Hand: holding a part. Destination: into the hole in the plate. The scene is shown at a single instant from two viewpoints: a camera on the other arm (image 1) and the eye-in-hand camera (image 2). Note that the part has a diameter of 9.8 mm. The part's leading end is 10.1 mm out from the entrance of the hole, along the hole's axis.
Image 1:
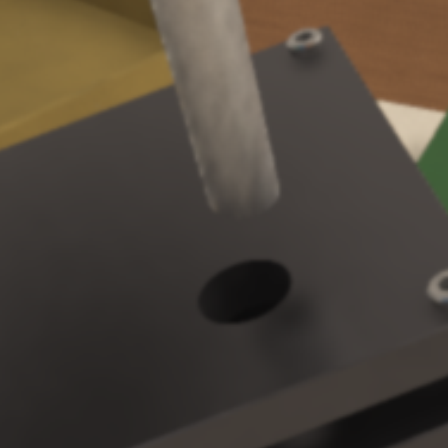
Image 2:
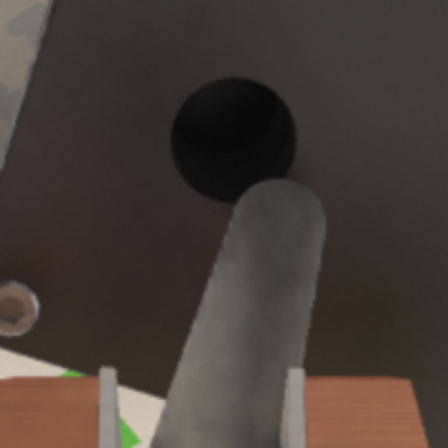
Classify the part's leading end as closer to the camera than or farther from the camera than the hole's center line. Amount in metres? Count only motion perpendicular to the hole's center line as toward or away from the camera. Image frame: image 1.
farther, 0.0061 m
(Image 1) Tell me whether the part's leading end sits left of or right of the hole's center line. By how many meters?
right, 0.0049 m
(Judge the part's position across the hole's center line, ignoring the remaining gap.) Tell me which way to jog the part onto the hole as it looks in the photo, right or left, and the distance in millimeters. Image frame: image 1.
Left, 4.9 millimeters
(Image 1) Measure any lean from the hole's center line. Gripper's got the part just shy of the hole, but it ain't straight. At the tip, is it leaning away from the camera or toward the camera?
Away
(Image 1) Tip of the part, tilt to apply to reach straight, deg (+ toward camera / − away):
8°
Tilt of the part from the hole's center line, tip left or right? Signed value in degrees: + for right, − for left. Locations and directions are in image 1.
-5
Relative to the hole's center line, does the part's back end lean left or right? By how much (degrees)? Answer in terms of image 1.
right, 5 deg
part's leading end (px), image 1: (243, 193)
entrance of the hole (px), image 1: (244, 291)
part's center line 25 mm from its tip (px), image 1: (199, 17)
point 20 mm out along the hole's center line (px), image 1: (191, 163)
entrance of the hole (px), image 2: (233, 141)
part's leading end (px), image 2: (279, 224)
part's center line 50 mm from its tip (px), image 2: (226, 422)
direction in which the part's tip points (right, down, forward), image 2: [0.13, -0.37, 0.92]
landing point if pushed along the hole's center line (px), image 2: (270, 200)
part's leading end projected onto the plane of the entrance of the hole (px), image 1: (267, 255)
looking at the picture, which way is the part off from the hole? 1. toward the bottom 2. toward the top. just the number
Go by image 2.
1
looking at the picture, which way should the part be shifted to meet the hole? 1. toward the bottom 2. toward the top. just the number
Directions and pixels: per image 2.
2
